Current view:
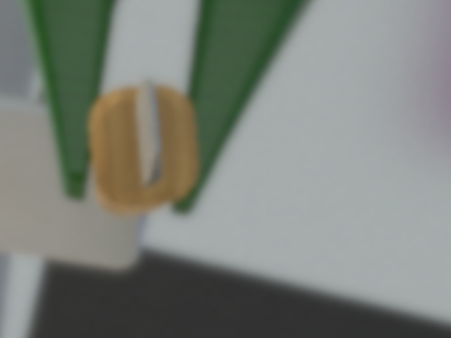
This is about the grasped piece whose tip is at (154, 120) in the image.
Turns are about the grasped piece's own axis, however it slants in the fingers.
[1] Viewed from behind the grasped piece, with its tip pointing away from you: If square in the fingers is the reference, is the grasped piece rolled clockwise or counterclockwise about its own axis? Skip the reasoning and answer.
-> clockwise
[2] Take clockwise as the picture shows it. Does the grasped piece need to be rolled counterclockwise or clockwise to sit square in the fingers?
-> clockwise
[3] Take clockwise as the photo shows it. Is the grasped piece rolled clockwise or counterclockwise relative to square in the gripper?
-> counterclockwise
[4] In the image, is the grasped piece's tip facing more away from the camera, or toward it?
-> toward
